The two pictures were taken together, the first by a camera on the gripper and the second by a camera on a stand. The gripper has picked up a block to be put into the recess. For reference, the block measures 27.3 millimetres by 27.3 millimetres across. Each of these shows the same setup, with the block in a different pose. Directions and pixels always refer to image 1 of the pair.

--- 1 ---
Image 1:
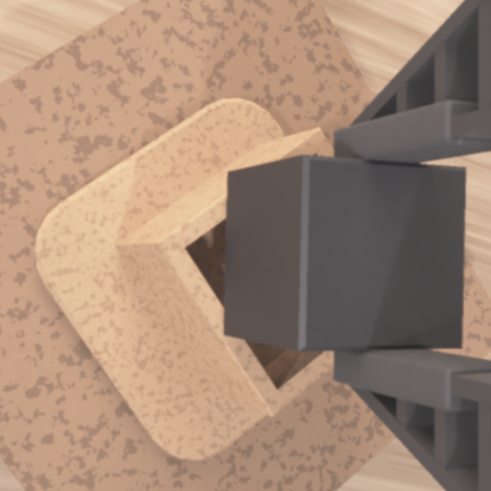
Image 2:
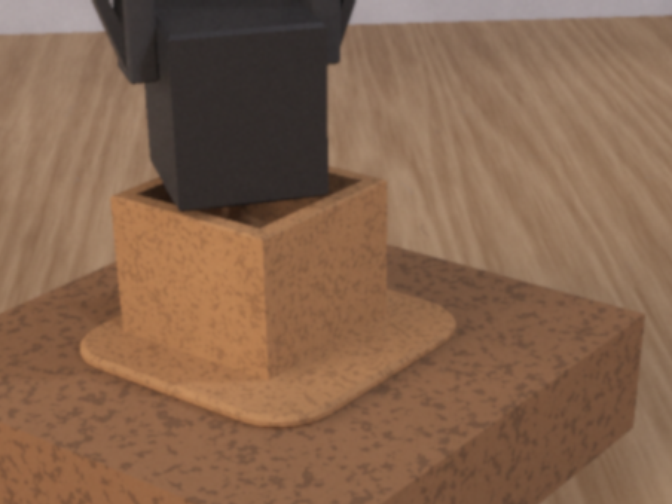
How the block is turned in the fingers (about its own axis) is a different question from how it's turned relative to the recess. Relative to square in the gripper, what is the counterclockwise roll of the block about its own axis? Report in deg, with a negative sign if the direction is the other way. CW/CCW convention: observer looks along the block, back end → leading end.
-1
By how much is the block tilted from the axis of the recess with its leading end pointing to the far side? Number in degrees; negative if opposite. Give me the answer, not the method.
1
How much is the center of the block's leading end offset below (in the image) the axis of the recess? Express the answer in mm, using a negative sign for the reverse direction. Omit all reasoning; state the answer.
-2.6

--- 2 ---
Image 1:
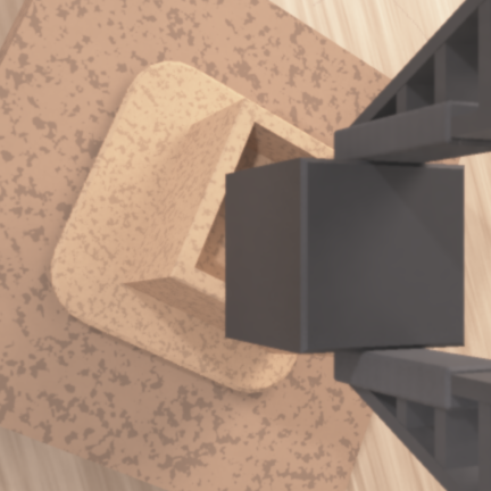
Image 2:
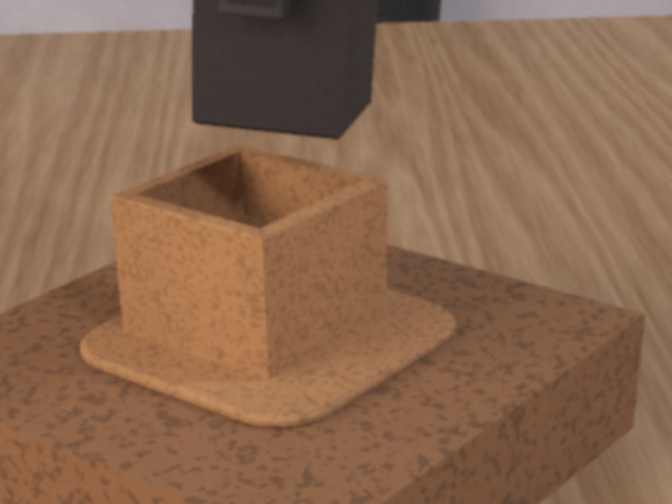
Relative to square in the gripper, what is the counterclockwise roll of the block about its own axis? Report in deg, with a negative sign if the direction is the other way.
0
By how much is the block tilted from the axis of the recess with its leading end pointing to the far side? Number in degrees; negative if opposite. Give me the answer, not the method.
4
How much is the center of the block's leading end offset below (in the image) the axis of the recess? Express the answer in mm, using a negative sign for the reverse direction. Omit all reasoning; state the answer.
4.9

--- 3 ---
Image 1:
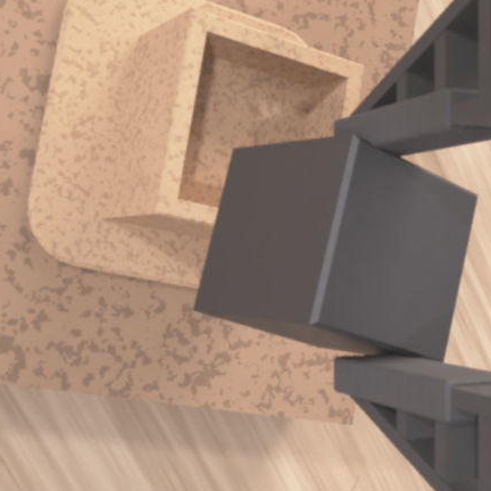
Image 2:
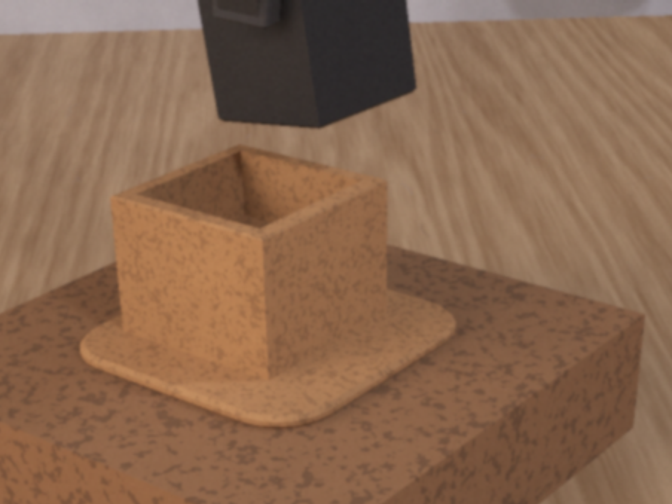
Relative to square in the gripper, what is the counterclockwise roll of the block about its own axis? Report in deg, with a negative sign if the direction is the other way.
-16
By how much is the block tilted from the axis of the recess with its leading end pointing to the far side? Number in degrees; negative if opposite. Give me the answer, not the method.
-8
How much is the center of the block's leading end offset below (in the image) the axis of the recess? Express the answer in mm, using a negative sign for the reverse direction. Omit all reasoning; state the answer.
20.4

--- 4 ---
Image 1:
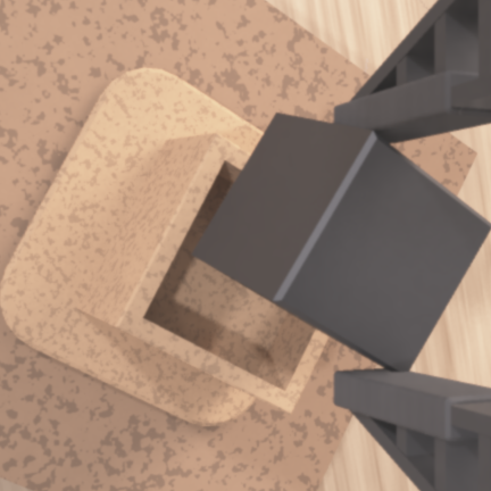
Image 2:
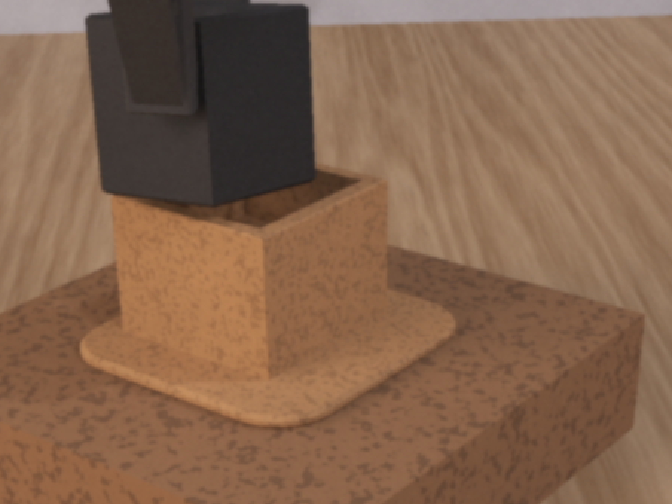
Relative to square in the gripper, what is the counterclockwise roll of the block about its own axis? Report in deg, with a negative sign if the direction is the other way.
-28
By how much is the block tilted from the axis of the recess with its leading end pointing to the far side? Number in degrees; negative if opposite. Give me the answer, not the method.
-4
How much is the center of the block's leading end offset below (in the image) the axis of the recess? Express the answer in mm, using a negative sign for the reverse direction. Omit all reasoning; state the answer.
-10.4

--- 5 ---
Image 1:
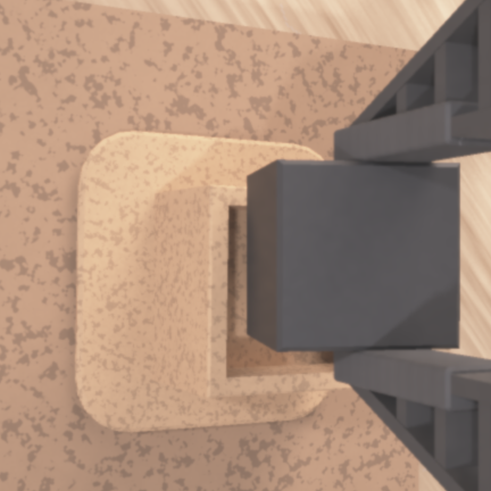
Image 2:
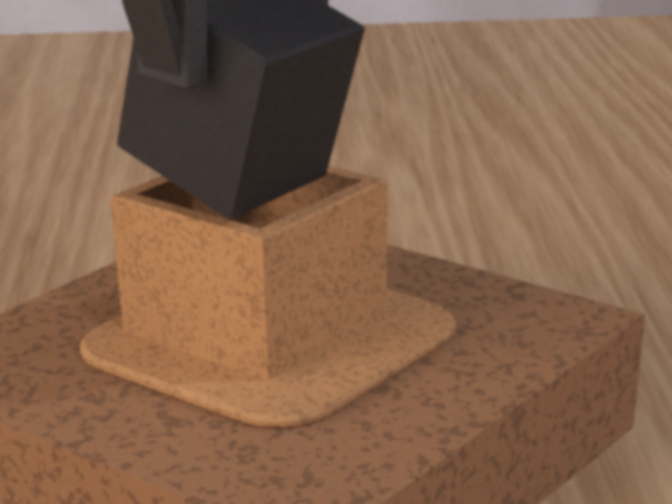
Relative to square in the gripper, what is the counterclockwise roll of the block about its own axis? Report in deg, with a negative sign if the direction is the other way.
0
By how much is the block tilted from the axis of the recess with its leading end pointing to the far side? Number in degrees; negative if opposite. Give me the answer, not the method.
18
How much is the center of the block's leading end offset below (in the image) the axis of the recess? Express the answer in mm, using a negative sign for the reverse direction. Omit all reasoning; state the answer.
-6.5
